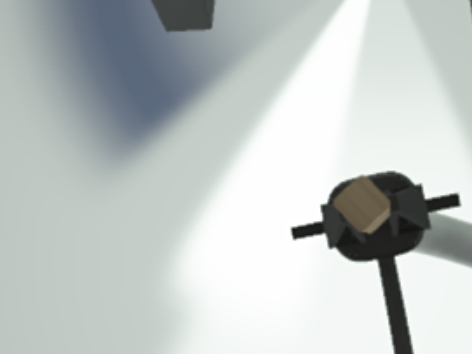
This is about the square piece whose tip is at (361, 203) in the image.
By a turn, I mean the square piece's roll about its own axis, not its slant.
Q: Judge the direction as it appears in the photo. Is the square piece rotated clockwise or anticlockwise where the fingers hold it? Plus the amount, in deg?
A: 32° anticlockwise
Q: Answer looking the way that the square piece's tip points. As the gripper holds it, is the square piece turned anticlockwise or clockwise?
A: Clockwise
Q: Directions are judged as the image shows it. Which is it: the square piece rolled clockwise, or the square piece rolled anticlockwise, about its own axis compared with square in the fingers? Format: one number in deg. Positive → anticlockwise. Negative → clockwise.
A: 32
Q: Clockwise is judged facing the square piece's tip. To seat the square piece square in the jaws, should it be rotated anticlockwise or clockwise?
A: Clockwise
